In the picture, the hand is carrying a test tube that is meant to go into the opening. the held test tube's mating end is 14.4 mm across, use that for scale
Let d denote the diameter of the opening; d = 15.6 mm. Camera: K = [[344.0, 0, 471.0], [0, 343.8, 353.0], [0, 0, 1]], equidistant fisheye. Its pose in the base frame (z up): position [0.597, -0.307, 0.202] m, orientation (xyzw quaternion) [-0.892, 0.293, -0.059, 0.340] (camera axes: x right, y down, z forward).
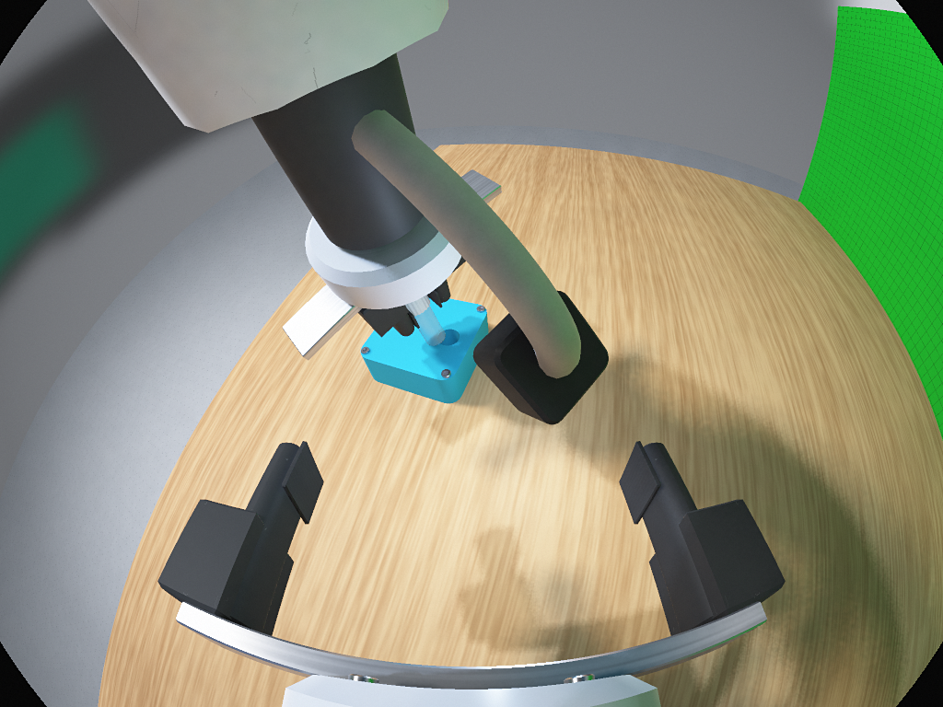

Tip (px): (436, 339)
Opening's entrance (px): (448, 337)
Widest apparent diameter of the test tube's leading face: 19 px
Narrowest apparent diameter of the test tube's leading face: 11 px
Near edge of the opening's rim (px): (450, 345)
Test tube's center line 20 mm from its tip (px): (424, 317)
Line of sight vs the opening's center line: 44°
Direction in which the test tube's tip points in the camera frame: [0.35, 0.66, 0.66]
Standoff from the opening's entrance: 2.8 mm
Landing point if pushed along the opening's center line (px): (437, 341)
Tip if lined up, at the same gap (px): (448, 334)
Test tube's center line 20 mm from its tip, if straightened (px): (431, 318)
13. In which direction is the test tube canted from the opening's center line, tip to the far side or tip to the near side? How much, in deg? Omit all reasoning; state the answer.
8° to the near side
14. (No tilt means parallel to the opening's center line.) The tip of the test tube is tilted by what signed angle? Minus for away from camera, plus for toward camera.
+8°
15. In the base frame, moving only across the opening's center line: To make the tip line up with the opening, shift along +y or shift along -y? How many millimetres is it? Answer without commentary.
1.3 mm -y
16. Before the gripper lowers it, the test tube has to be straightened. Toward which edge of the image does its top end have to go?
Right
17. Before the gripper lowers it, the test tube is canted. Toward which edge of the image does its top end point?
Left
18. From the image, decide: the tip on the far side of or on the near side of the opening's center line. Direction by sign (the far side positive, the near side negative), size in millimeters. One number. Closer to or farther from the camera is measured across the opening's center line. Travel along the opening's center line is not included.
-1.9
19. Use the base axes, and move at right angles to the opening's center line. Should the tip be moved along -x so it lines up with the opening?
No
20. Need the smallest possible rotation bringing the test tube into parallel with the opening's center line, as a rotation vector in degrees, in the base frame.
[13, 10, 0]
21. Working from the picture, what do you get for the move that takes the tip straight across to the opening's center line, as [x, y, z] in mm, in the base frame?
[8.4, -1.3, 0.0]
